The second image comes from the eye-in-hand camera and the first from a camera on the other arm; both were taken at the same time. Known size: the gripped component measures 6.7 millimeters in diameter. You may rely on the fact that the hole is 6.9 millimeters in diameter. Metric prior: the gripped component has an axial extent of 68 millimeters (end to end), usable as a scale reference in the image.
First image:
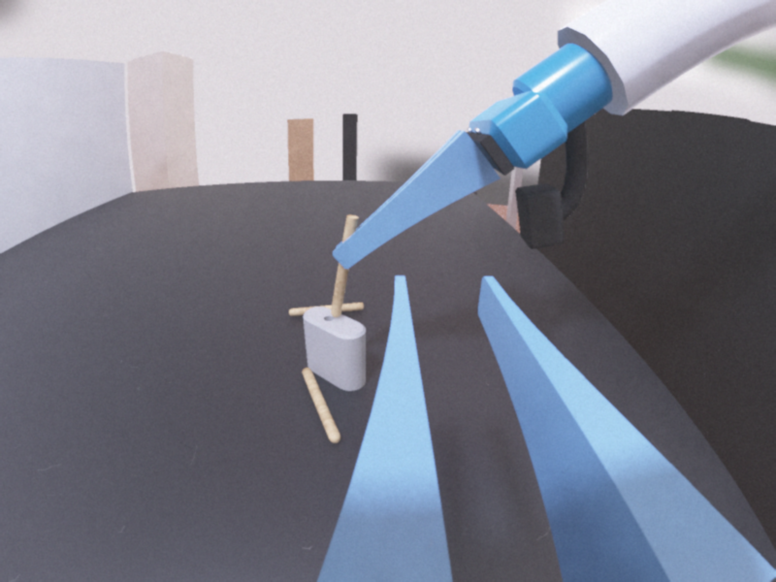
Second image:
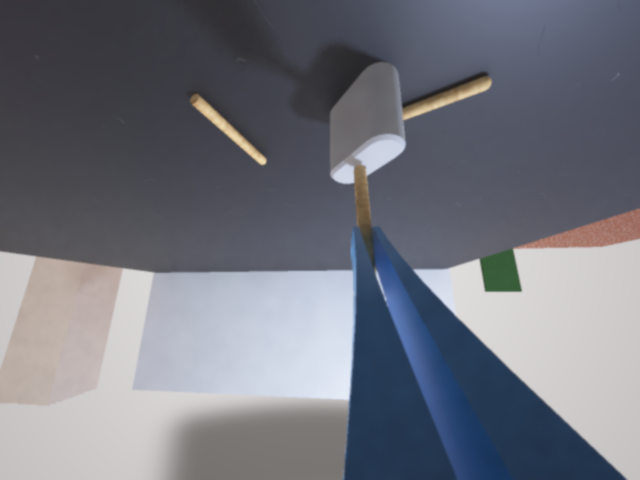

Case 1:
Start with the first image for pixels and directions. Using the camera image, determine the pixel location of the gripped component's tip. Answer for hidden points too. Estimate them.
[335, 316]

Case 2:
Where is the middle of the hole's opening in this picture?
[329, 318]

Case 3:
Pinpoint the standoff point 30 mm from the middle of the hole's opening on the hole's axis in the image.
[327, 276]

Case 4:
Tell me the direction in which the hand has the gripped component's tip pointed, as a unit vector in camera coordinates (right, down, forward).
[-0.20, 0.87, 0.46]

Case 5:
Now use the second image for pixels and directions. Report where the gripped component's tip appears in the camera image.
[359, 166]

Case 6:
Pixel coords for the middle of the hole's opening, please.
[359, 168]

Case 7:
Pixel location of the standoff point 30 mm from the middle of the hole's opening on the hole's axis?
[361, 219]

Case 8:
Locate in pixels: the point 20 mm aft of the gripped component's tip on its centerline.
[362, 197]

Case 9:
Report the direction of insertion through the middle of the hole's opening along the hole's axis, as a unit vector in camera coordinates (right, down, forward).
[0.00, -0.97, 0.25]

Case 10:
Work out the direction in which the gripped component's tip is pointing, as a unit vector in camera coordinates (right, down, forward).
[0.00, -0.91, 0.42]

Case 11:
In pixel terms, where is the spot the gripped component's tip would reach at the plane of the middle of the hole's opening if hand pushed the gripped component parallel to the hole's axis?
[359, 164]

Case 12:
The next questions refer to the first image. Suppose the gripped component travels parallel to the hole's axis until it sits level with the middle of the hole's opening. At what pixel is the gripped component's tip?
[335, 318]

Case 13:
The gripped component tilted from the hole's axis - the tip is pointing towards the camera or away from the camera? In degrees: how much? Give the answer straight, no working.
3 deg away

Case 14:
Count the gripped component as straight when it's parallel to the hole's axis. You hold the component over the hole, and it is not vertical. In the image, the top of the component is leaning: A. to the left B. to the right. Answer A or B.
B

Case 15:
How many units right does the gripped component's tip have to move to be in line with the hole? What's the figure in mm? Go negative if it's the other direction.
-4.2

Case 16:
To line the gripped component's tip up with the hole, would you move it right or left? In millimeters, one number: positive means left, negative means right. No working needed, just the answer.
4.2

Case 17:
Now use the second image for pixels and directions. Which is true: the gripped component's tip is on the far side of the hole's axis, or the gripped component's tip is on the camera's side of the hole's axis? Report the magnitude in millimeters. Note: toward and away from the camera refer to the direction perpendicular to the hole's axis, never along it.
4.2 mm to the camera's side

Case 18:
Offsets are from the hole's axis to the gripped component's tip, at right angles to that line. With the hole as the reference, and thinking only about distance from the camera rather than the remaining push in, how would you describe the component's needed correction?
Further from the camera

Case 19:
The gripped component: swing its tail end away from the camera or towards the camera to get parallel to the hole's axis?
Away

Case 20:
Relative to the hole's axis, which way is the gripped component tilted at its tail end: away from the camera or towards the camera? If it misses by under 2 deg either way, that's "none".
Towards
